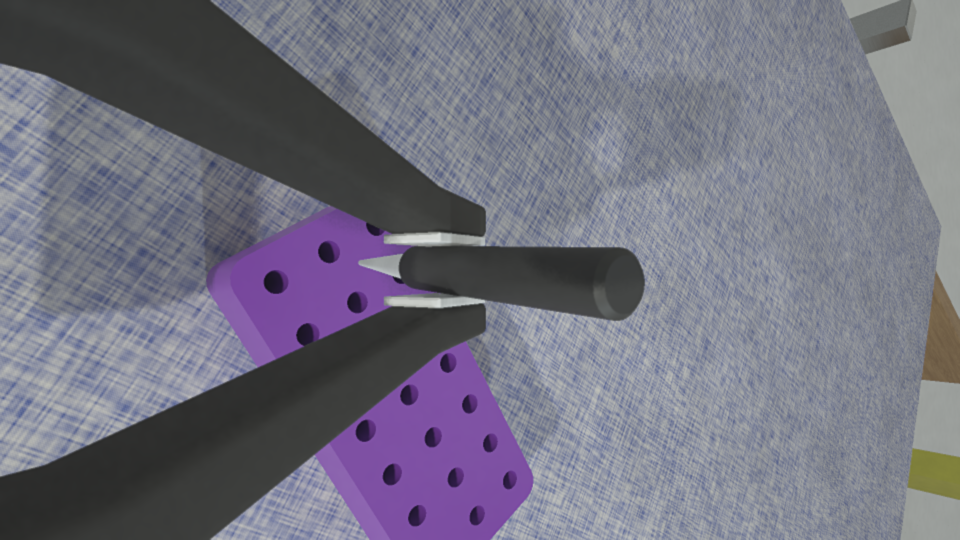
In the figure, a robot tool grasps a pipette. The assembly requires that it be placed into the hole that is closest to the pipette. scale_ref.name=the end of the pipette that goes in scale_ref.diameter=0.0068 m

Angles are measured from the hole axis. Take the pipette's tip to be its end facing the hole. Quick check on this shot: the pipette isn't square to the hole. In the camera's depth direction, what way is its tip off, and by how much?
Away from the camera, 3°
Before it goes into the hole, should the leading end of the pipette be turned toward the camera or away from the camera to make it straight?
toward
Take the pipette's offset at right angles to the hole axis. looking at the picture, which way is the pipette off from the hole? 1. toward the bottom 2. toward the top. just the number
1
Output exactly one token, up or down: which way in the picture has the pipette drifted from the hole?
down
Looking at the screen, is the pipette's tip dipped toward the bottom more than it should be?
No
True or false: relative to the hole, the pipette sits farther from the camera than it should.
False
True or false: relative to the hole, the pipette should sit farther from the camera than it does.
True
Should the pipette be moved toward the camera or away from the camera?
away from the camera
